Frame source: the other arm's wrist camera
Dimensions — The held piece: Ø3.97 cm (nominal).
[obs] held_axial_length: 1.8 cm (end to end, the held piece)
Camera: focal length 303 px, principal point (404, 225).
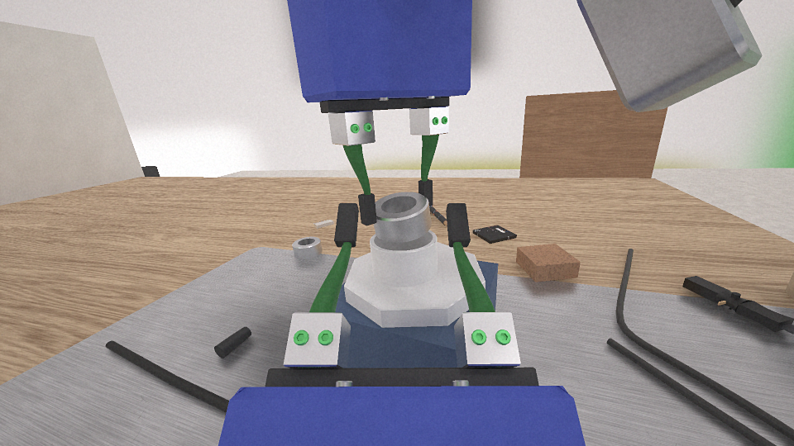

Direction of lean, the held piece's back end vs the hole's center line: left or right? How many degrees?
6° left
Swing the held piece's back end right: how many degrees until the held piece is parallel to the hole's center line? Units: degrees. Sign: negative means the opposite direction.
+6
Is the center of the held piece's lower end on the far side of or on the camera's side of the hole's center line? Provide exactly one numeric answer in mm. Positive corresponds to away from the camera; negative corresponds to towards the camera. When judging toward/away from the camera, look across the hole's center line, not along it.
+4.7
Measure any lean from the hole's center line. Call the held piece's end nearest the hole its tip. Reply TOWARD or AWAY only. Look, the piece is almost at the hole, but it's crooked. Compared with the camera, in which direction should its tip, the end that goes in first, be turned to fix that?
TOWARD
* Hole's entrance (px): (403, 238)
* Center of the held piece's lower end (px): (403, 226)
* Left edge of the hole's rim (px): (373, 239)
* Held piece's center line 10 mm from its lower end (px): (400, 214)
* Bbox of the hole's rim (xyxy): [374, 227, 432, 250]
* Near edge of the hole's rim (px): (404, 250)
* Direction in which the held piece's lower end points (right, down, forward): [0.16, 0.85, 0.51]
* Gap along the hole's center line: 6.7 mm
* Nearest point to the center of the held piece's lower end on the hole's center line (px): (402, 229)
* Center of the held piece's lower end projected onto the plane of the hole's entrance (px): (403, 235)
